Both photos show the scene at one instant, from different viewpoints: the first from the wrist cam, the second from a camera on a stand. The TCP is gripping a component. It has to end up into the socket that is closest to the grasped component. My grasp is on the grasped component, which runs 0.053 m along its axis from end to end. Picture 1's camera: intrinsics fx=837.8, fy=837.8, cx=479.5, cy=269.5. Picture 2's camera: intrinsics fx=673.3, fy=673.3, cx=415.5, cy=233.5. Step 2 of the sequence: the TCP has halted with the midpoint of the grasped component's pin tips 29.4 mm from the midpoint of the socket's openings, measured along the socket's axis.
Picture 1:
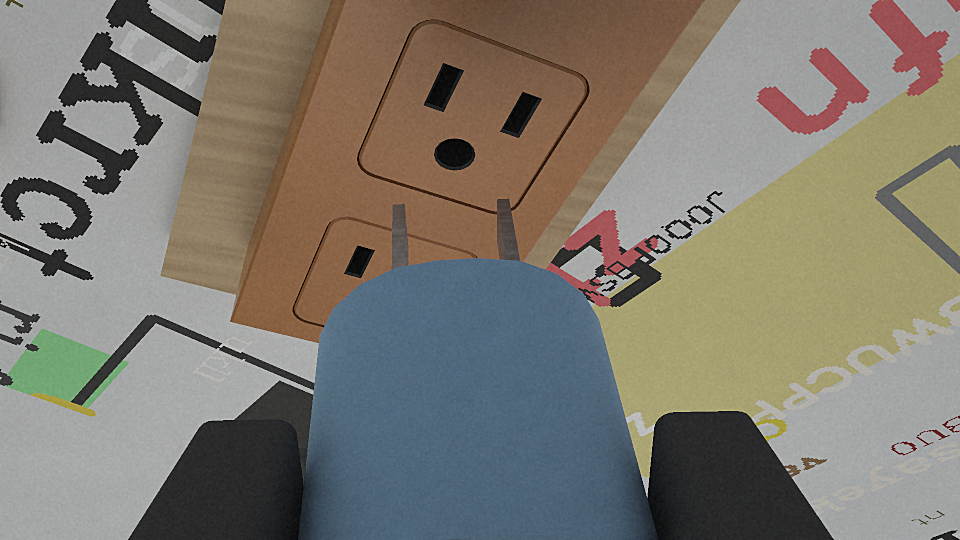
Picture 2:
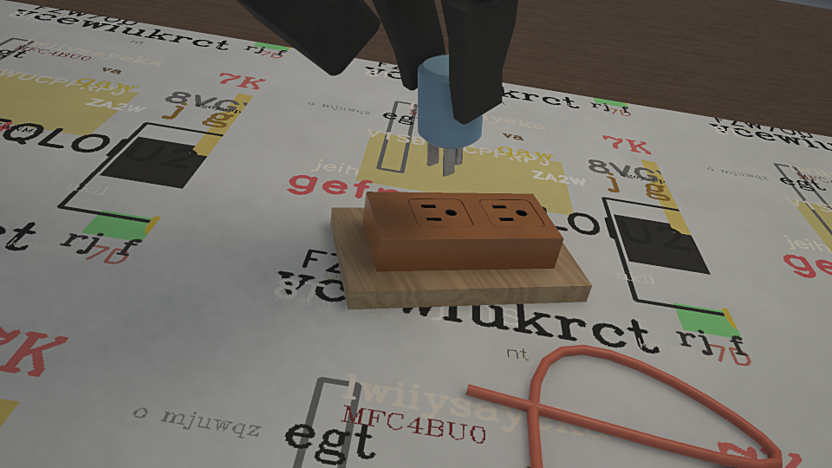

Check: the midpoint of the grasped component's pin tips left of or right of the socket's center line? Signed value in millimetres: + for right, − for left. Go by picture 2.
-0.3
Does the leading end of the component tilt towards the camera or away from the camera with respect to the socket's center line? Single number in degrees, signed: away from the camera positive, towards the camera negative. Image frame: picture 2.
3
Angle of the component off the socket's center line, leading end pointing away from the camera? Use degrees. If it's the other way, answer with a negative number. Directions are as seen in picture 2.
3
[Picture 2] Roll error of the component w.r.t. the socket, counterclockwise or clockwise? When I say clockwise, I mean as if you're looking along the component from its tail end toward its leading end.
Counterclockwise
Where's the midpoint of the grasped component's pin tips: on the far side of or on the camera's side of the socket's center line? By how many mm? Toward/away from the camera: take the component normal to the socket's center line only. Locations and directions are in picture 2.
3.4 mm to the camera's side
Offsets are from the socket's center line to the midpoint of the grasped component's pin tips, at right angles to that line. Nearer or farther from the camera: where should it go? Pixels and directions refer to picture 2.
farther
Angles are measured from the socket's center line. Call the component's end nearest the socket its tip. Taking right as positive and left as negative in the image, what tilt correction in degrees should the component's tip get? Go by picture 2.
-8°
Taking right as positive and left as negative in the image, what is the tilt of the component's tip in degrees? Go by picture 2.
8°
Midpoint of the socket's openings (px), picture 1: (469, 127)
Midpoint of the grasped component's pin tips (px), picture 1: (453, 253)
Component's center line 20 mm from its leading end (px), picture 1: (461, 365)
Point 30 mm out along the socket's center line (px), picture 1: (471, 270)
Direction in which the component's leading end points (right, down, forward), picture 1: [-0.07, -0.63, 0.77]
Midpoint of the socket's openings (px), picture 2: (440, 212)
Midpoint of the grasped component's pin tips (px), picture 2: (448, 166)
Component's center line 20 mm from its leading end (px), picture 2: (449, 130)
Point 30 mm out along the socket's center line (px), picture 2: (449, 162)
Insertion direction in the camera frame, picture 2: [-0.14, 0.83, 0.54]
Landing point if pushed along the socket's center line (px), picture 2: (439, 215)
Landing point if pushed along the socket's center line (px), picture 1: (453, 113)
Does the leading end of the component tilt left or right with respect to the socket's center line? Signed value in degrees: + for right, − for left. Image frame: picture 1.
-3
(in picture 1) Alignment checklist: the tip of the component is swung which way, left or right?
left
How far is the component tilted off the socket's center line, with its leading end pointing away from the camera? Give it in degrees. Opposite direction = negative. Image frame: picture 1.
8
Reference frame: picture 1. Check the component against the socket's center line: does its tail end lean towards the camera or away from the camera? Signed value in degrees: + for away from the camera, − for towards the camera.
-8
